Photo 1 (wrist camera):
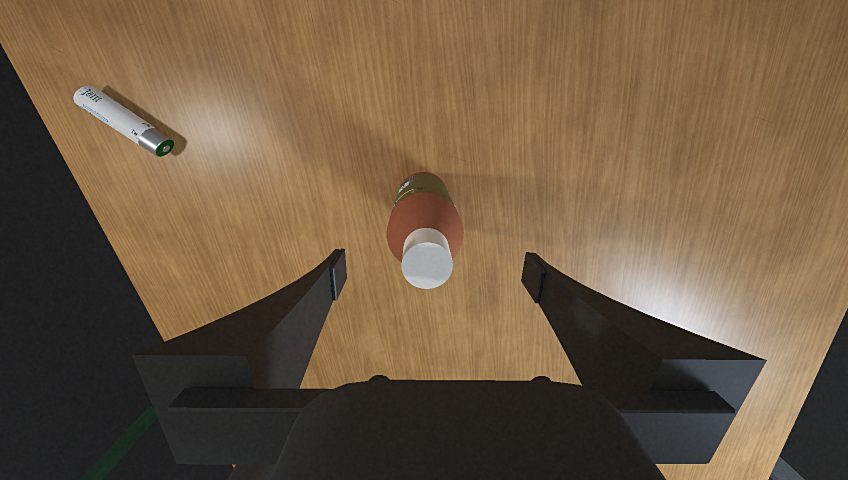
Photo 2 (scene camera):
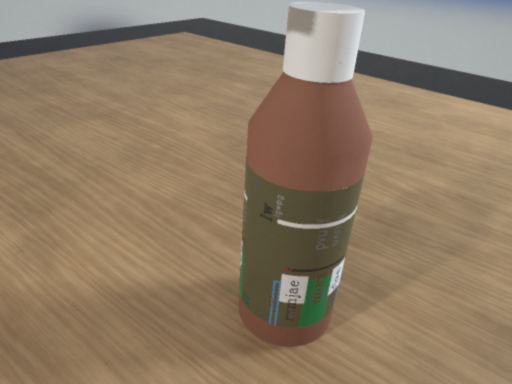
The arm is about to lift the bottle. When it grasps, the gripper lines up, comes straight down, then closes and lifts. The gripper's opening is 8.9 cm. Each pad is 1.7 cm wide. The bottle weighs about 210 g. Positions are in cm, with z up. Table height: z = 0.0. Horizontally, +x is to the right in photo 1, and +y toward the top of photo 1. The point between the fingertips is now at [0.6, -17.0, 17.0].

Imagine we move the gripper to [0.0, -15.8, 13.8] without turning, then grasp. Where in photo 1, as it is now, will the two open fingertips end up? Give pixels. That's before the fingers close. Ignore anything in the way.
[346, 220] and [497, 223]

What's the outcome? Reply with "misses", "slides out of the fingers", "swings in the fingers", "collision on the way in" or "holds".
slides out of the fingers

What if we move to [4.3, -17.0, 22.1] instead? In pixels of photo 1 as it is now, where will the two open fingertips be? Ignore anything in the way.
[420, 327] and [673, 330]

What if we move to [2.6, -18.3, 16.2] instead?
[388, 279] and [551, 281]

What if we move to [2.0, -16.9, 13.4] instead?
[383, 235] and [527, 238]

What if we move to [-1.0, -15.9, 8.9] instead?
[348, 203] and [468, 205]

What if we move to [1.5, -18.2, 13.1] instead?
[375, 253] and [514, 256]

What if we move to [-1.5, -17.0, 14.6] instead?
[319, 245] and [473, 248]

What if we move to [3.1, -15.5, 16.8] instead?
[395, 233] and [574, 237]

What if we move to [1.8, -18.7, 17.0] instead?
[373, 293] and [542, 296]
